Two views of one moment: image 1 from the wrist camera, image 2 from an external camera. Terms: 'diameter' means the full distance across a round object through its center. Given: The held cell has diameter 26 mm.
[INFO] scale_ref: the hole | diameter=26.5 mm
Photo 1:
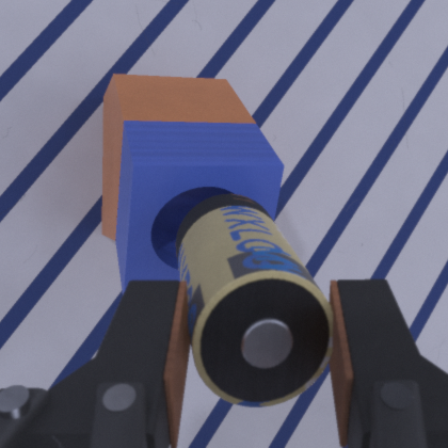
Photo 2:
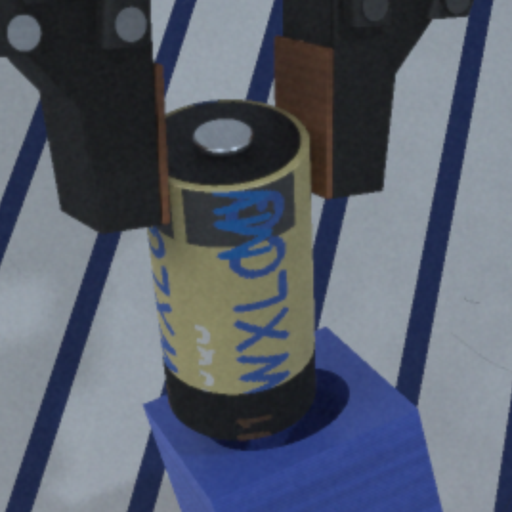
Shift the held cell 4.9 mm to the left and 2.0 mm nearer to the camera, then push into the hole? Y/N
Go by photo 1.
No. Tilt the held cell's tail end 16 degrees further from the camera, pivoting on its tip. Then make that move, and guide it straight in.
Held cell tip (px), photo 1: (226, 242)
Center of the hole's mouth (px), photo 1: (201, 230)
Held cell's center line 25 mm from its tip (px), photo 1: (242, 282)
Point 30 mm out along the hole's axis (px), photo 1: (229, 307)
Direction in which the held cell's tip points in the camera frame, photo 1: [-0.20, -0.17, 0.97]
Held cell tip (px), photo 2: (241, 391)
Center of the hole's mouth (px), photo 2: (277, 407)
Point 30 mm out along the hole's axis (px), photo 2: (231, 258)
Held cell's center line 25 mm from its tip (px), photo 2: (233, 275)
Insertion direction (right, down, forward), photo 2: [0.24, 0.82, 0.52]
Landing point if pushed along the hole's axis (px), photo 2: (250, 419)
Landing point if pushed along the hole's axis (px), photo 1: (221, 229)
